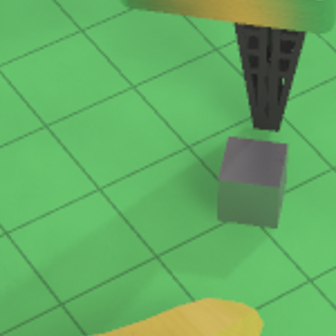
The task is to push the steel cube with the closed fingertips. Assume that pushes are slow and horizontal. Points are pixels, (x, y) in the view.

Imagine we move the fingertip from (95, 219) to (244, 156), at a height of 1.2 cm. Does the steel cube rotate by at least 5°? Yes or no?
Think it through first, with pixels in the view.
In the view, it goes mostly right.
The center of mass is at (252, 182).
The push's line passes above the center of mass.
Pushing right, above the center of mass, turns it clockwise.
Answer: Yes
